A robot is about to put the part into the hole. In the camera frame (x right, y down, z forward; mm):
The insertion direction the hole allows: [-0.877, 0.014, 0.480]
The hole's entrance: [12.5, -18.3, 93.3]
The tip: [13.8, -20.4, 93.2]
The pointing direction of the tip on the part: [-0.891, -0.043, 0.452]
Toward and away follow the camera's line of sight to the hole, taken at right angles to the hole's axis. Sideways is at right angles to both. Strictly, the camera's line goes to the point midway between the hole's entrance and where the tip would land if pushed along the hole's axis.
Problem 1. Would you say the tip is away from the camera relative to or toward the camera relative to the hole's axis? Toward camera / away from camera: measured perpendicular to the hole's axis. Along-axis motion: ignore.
Away

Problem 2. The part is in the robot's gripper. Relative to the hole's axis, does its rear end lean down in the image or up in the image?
Down

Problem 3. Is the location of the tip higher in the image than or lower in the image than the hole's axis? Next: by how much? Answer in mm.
Higher, 2.0 mm

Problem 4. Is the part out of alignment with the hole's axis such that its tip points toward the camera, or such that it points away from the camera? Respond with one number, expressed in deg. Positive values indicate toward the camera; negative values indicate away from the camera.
1
